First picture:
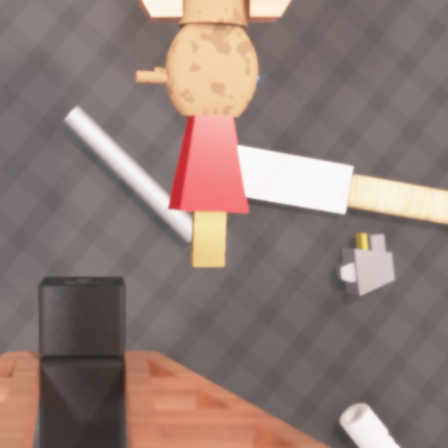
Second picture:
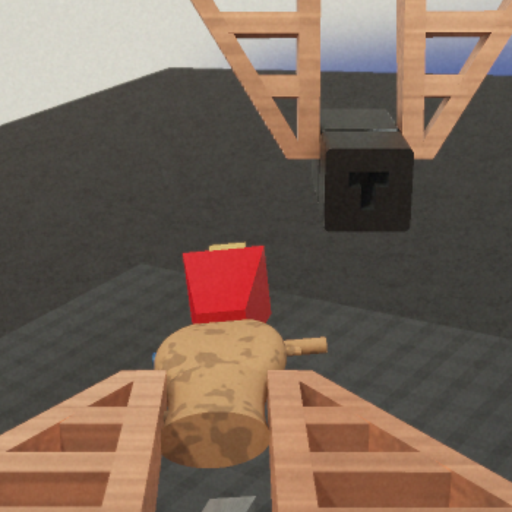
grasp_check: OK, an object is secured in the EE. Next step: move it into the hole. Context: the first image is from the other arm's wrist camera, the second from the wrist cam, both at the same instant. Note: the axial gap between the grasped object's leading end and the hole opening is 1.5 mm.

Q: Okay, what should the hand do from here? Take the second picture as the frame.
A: Roll the object 6 degrees clockwise, as seen from its back end. Shift the object 2.2 cm right and 0.6 cm closer to the camera. Then guide it straight in.
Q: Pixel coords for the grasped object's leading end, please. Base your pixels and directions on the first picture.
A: (204, 265)
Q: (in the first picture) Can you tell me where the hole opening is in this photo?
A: (82, 281)
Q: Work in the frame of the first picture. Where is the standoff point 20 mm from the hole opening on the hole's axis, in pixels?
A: (82, 151)
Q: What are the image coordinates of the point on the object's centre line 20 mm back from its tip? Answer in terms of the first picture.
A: (208, 146)
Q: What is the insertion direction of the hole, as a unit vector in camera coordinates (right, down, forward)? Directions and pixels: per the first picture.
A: [0.00, 1.00, 0.06]
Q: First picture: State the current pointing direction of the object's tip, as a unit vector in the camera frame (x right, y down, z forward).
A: [-0.03, 1.00, 0.06]
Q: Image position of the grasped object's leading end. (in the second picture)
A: (229, 259)
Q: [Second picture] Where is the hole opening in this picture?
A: (368, 190)
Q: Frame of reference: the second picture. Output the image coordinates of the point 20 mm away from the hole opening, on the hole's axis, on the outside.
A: (387, 237)
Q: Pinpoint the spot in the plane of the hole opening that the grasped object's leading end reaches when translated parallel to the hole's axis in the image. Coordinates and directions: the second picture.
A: (229, 256)
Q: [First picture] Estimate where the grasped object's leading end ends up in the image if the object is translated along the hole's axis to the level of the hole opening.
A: (204, 274)
